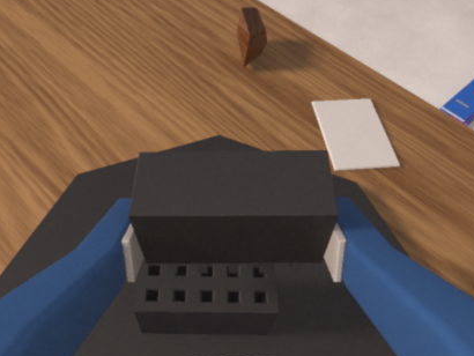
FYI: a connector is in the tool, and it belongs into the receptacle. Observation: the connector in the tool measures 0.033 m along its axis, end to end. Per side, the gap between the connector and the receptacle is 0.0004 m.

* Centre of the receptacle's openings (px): [207, 283]
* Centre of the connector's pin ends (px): [233, 255]
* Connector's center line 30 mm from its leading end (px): [232, 188]
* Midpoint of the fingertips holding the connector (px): [232, 215]
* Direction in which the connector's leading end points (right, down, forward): [0.03, 0.58, 0.82]
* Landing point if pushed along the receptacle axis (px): [229, 279]

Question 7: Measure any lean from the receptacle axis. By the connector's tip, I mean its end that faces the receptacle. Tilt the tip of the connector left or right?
Left

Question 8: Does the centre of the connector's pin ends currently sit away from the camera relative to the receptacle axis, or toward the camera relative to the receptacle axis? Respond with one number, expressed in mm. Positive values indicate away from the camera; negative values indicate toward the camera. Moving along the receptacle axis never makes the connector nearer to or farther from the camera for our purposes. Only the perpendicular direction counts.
2.2

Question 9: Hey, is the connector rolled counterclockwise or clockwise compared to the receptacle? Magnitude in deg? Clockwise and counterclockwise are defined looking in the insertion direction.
Clockwise, 1°
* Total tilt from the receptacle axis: 5°
